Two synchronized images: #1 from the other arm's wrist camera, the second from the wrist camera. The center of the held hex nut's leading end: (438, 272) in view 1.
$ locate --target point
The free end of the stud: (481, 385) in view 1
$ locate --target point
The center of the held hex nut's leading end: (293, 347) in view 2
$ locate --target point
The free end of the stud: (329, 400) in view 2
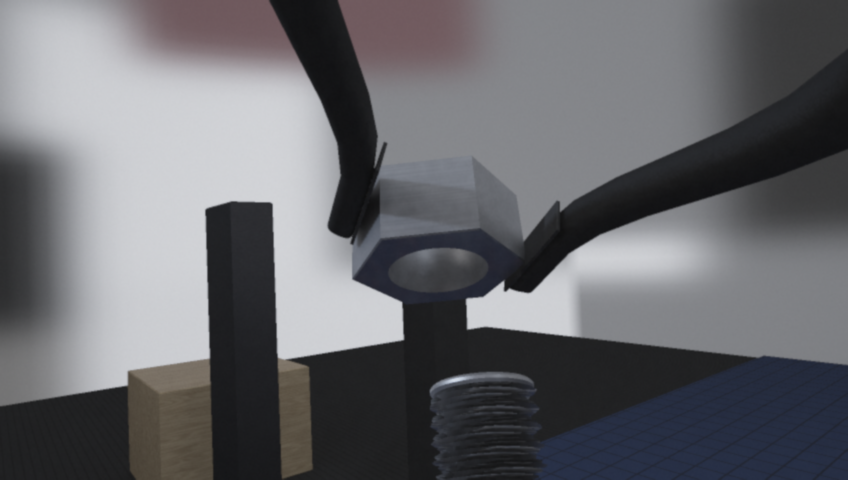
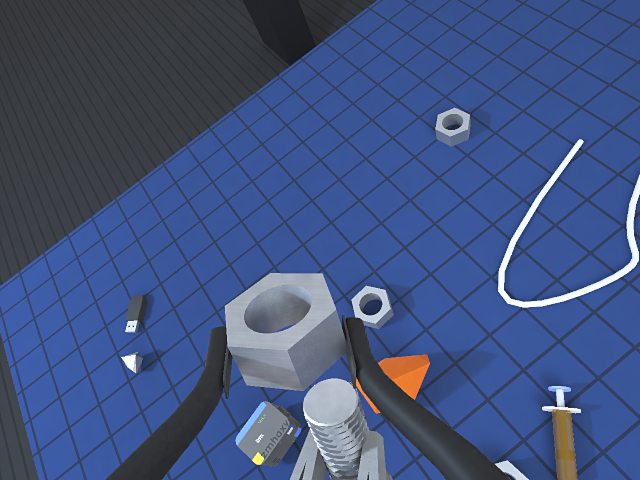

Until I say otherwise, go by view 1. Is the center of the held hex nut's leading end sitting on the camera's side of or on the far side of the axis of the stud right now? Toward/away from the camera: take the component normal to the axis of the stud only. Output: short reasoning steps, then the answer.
View 1: leading end at (438, 272), stud at (481, 385)
View 2: leading end at (293, 347), stud at (329, 400)
Let g be the gap along the axis, d the offset away from view 1's camera, and s the offset to the right in view 1
s ≈ -6.5 mm
In view 1 it looks 23.6 mm out along the axis: 0.97 g - 0.24 d - 0.01 s = 23.6
In view 2 it looks 18.8 mm out along the axis: 0.64 g + 0.66 d - 0.39 s = 18.8
Solving: g = 24.5 mm, d = 0.9 mm
Answer: Far side
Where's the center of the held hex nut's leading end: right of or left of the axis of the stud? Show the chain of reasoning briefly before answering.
Leading end at (438, 272), stud at (481, 385)
Gap along the axis ≈ 24.5 mm
Pushed straight on, it lands at (446, 389)
Its miss has a component of 35.0 px left
Scale that way ≈ 5.36 px/mm
Offset = 35.0 / 5.36 = 6.5 mm
Answer: Left
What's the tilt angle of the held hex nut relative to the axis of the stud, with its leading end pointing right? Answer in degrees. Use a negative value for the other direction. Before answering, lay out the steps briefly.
Leading end at (438, 272)
10 mm back along its center line: (435, 230)
If it were straight, that would be at (435, 230)
The difference has a component of 0.0 px left
At about 4.57 px/mm, that's 0.0 / 4.57 = 0.0 mm
Its tail end leans asin(0.0 / 10) = 0° that way
Answer: 0
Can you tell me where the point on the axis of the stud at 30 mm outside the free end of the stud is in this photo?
(467, 244)
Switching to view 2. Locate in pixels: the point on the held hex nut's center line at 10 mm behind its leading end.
(284, 324)
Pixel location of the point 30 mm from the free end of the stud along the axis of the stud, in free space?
(307, 337)
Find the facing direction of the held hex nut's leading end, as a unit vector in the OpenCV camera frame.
[0.24, 0.81, 0.53]
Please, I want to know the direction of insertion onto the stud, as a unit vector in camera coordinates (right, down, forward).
[0.24, 0.81, 0.53]
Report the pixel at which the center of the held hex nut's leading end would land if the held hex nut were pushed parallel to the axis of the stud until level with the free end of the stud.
(312, 396)
